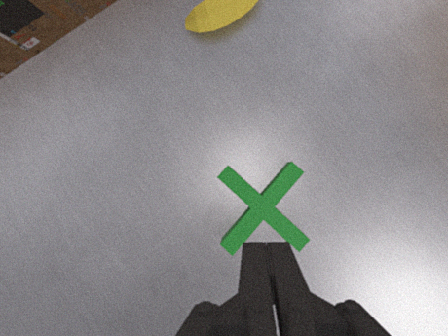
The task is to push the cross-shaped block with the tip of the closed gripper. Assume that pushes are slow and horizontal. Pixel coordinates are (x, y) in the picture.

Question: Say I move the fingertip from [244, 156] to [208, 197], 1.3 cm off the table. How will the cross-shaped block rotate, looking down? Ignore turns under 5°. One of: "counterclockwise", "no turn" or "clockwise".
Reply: counterclockwise
